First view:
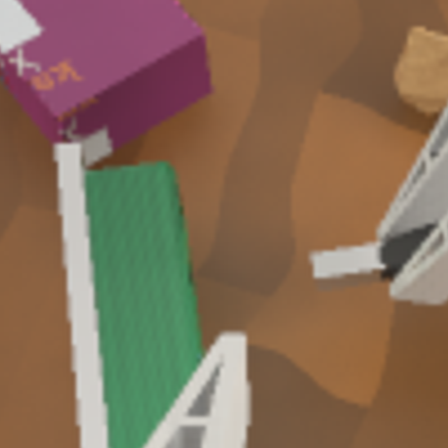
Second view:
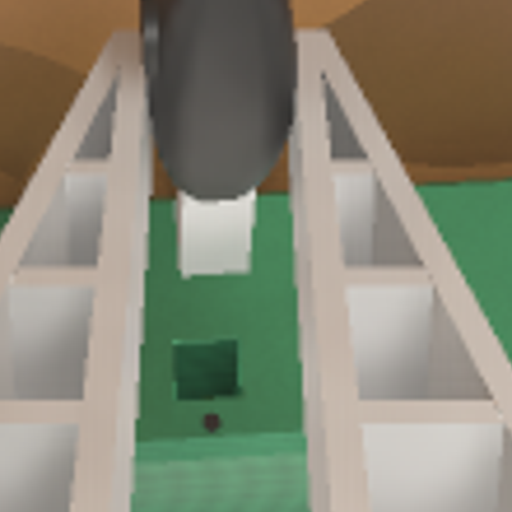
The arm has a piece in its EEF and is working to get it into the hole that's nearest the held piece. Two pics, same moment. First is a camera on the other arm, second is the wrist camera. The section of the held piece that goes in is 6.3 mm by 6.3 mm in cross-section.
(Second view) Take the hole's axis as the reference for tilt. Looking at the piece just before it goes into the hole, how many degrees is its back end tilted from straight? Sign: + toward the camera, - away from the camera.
+5°
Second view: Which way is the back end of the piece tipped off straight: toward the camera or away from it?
The back end is tipped toward the camera.
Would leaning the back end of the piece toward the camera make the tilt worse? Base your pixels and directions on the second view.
Yes
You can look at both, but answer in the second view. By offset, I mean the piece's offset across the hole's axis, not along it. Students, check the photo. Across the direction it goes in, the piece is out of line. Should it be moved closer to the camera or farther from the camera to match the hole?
Farther
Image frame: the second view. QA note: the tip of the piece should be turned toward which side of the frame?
Right
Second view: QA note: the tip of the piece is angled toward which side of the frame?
Left
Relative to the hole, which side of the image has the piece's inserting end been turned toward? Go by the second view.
Left
